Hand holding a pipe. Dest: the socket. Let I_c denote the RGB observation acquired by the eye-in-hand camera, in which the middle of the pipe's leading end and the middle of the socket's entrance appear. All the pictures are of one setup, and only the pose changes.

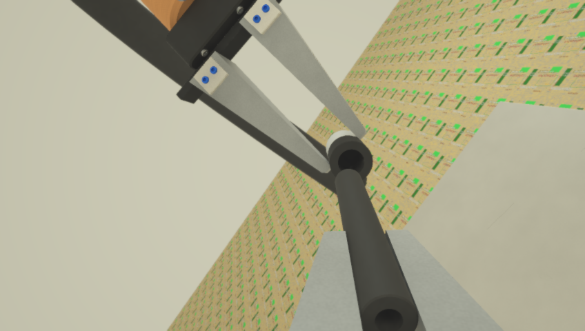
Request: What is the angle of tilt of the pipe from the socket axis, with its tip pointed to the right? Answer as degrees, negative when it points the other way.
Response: 1
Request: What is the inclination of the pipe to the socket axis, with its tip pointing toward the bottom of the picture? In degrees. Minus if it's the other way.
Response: -3
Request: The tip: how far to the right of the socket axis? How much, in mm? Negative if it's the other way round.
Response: -4.1
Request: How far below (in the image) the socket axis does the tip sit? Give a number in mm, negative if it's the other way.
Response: 3.3

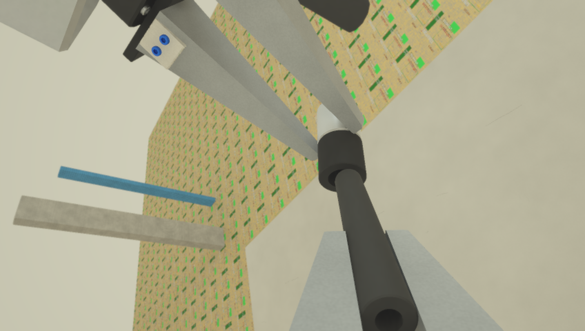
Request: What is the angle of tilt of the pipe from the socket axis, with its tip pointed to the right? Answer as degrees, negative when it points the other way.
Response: -3
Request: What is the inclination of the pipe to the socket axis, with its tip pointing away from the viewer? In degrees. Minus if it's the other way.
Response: 34
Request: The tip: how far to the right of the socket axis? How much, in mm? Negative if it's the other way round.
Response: 2.6
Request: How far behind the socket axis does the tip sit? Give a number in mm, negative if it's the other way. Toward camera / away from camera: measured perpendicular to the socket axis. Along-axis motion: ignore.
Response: -4.1

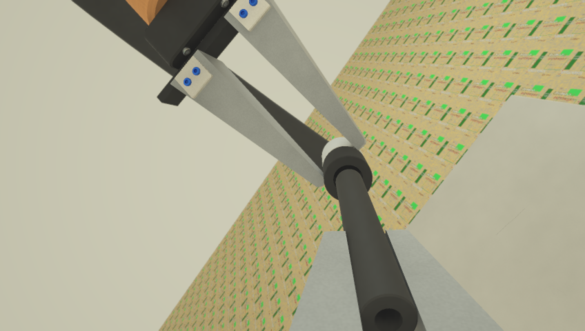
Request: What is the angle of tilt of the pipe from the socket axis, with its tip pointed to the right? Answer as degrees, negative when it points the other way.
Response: 0
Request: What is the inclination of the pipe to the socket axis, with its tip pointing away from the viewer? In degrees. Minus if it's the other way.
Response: 0
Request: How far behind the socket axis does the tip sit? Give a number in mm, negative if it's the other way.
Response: -0.1

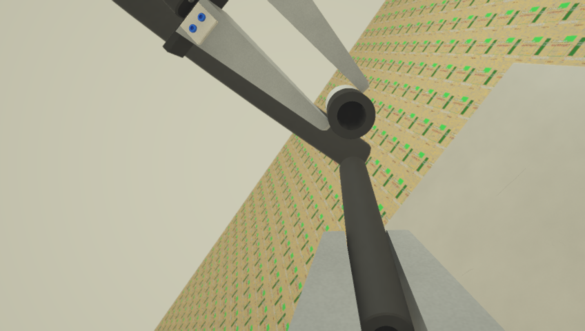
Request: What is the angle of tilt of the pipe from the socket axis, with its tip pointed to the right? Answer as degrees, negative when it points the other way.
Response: 1
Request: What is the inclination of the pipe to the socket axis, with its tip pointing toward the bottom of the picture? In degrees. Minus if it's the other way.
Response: -5
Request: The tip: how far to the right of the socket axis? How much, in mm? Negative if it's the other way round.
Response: -0.1
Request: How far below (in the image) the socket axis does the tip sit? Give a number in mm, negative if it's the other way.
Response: 21.7

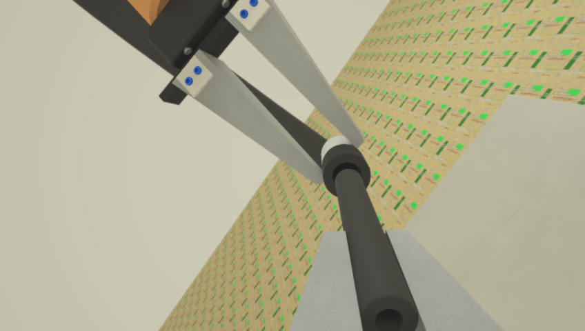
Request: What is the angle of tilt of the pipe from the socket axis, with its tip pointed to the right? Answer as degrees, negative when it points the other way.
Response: 0
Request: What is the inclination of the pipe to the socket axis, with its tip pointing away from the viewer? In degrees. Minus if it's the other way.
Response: 0
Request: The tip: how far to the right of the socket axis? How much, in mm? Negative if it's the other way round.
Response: 0.0
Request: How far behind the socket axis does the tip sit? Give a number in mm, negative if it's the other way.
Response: 0.0

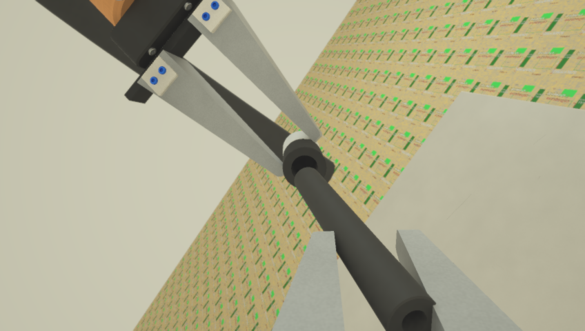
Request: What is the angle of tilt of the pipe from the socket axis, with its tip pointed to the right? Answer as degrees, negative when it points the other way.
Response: -10
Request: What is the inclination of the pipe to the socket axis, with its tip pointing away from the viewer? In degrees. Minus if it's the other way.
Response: -3
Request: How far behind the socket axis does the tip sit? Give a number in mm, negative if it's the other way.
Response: -1.5

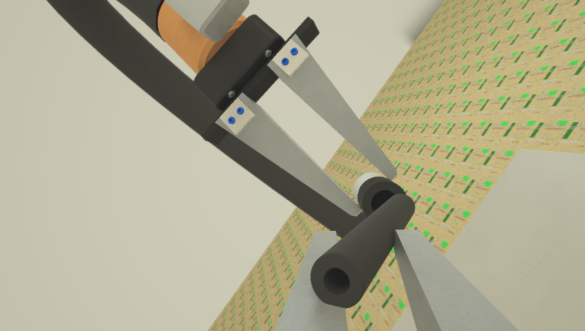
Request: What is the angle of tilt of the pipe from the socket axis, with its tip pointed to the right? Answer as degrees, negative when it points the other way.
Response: 20
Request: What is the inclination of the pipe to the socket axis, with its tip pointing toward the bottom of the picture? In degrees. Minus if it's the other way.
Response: 0
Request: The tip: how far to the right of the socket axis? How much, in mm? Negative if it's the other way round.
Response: 3.6
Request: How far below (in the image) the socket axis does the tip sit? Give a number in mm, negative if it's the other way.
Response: -1.9

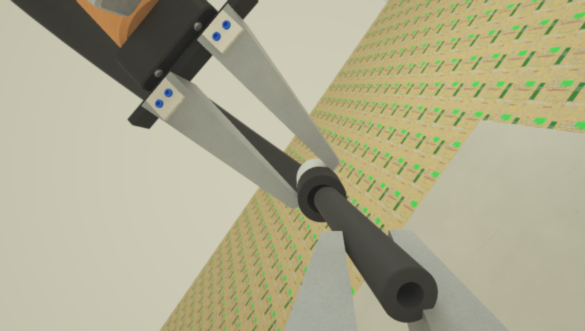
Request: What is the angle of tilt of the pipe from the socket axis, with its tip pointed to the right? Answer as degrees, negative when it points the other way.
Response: -6
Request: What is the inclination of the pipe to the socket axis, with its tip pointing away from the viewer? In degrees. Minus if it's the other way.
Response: 2
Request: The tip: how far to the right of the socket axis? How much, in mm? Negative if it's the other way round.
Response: 2.0
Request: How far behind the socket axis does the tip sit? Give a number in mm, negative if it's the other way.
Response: 0.7
